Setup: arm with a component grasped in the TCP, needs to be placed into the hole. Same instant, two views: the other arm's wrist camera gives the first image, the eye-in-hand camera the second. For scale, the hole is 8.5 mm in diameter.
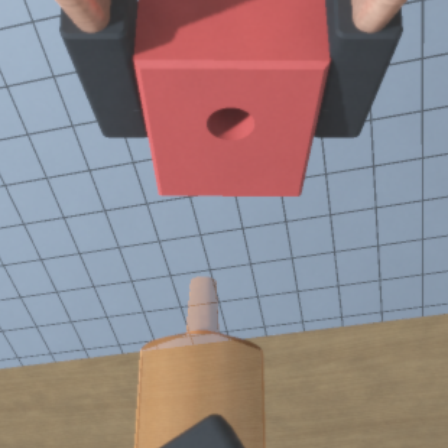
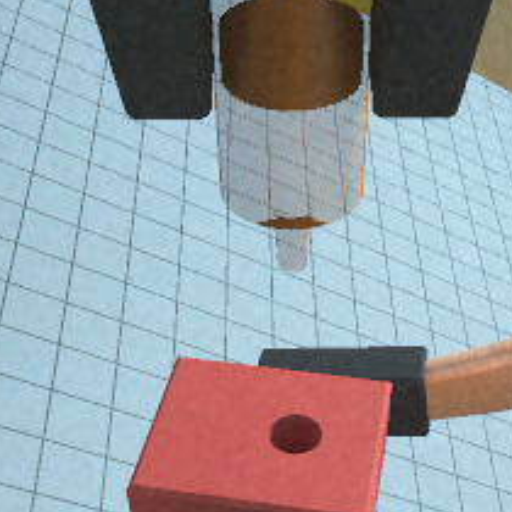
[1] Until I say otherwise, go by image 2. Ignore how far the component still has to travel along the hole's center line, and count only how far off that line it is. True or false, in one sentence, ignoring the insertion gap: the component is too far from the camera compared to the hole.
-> True, it is too far from the camera.
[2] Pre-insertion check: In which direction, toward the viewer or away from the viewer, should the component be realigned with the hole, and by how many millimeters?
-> Toward the viewer, 4.5 mm
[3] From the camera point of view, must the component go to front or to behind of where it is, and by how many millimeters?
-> To front, 4.5 mm
